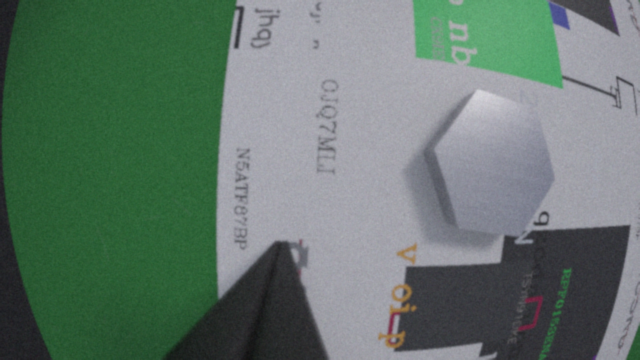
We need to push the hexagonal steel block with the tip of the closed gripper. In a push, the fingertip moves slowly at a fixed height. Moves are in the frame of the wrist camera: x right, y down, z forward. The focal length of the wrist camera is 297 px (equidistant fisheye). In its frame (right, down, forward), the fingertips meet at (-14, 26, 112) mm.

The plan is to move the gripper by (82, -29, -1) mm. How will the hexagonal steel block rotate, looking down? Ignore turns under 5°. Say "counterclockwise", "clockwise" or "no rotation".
no rotation

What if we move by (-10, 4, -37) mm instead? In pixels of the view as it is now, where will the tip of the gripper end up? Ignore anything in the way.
(229, 287)
